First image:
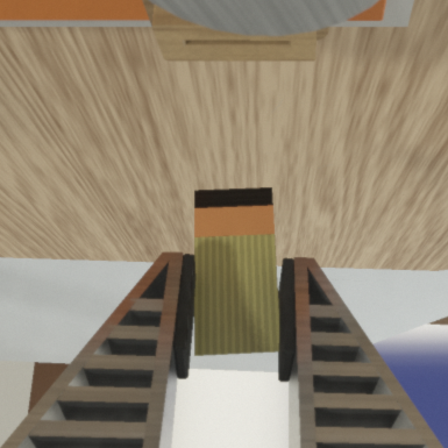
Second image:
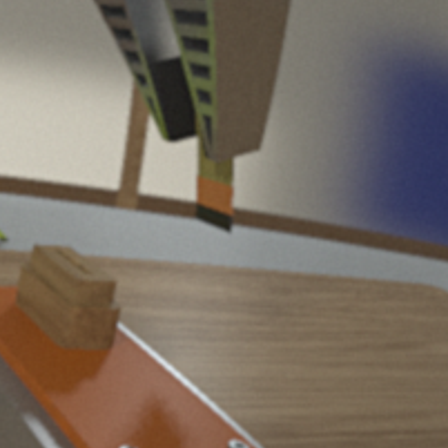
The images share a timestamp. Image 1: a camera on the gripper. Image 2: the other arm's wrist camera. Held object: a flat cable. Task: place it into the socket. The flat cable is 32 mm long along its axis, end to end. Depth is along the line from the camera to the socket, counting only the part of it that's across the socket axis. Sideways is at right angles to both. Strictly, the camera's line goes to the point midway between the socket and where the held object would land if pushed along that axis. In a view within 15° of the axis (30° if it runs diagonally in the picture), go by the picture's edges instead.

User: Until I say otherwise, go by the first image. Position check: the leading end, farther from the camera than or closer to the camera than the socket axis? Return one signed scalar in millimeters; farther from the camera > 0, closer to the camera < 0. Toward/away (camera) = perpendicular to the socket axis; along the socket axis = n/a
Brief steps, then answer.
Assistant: The first image: leading end at (233, 189), socket at (236, 43)
The second image: leading end at (213, 226), socket at (73, 261)
Let g be the gap along the axis, d the offset away from the first image's camera, and s the offset to the right in the first image
s ≈ 0.7 mm
In the first image it looks 27.1 mm out along the axis: 0.84 g + 0.54 d = 27.1
In the second image it looks 30.6 mm across the axis (right is positive): 0.93 d - 0.37 s = 30.6
Solving: g = 10.9 mm, d = 33.2 mm
Final answer: 33.2
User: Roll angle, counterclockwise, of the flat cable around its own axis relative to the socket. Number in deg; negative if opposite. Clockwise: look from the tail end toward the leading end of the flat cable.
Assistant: -3
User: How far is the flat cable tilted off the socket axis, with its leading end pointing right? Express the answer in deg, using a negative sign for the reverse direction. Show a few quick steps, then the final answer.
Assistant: Leading end at (233, 189)
30 mm back along its center line: (237, 339)
If it were straight, that would be at (226, 344)
The difference has a component of 11.0 px right
At about 5.65 px/mm, that's 11.0 / 5.65 = 1.9 mm
Its tail end leans asin(1.9 / 30) = 4° that way, so its leading end points left
Final answer: -4
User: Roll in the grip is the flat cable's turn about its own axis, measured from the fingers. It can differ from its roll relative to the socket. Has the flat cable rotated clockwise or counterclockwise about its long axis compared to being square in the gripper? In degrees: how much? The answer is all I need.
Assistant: 3 degrees counterclockwise
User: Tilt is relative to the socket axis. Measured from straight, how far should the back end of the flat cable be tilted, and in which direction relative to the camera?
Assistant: 8°, away from the camera
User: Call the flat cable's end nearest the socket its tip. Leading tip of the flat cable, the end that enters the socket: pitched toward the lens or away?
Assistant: Away
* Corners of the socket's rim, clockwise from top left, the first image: (184, 41), (288, 41), (289, 46), (185, 46)
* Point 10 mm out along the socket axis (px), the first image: (233, 103)
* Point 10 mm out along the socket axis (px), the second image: (81, 216)
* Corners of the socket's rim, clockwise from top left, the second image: (55, 250), (60, 250), (92, 274), (87, 273)
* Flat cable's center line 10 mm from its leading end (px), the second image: (214, 180)
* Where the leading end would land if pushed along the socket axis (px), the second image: (203, 272)
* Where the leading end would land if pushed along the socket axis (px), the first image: (236, 138)
